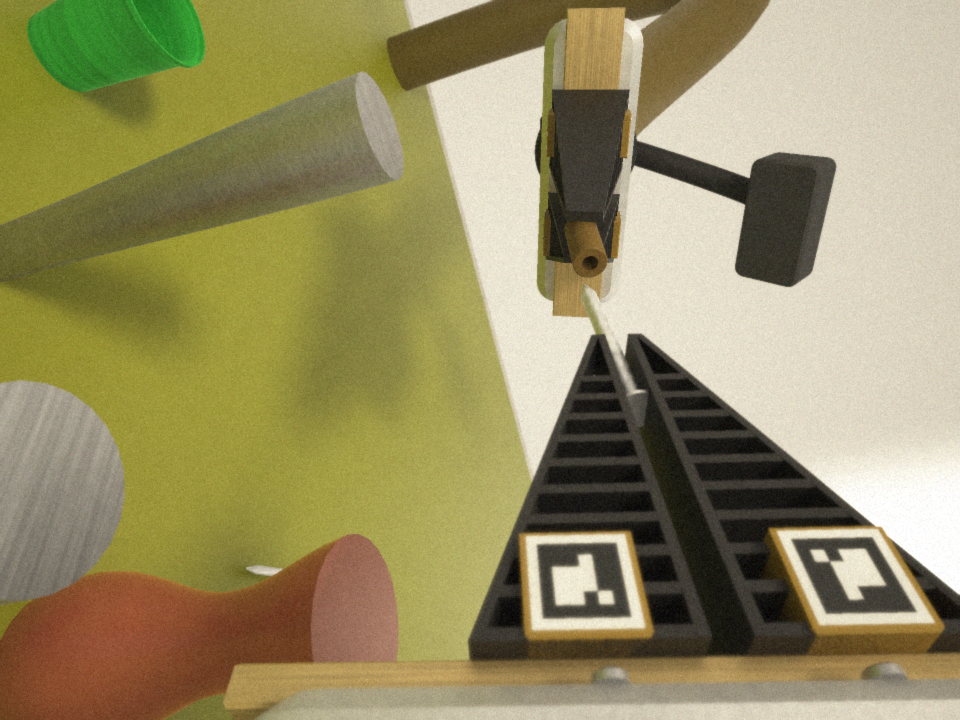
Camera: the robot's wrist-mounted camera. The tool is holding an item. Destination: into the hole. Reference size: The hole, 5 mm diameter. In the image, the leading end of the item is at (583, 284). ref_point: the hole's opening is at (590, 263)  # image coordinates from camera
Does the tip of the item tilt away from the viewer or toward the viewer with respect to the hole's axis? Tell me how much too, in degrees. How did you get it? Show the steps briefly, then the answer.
Tip at (583, 284)
50 mm back along its center line: (627, 385)
If it were straight, that would be at (611, 393)
The difference has a component of 3.4 px toward the viewer
At about 3.2 px/mm, that's 3.4 / 3.2 = 1.1 mm
Its back end leans asin(1.1 / 50) = 1° that way, so its tip points away from the viewer
So: 1 deg away
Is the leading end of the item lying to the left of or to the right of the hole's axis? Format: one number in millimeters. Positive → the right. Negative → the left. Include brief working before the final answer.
Tip at (583, 284), hole at (590, 263)
Gap along the axis ≈ 10.8 mm
Pushed straight in, it lands at (579, 267)
Its miss has a component of 11.6 px to the left
Scale that way ≈ 3.27 px/mm
Offset = 11.6 / 3.27 = 3.5 mm
So: -3.5
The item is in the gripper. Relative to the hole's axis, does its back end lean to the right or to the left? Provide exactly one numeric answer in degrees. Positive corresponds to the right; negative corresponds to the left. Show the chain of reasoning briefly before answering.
Tip at (583, 284)
50 mm back along its center line: (627, 385)
If it were straight, that would be at (611, 393)
The difference has a component of 17.0 px to the right
At about 4.36 px/mm, that's 17.0 / 4.36 = 3.9 mm
Its back end leans asin(3.9 / 50) = 4° that way, so its tip points to the left
So: +4
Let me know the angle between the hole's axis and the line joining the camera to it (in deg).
30
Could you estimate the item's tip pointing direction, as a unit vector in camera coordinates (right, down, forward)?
[-0.07, -0.57, 0.82]
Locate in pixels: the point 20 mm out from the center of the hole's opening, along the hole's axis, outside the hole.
(600, 297)
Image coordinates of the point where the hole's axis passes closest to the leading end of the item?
(595, 280)
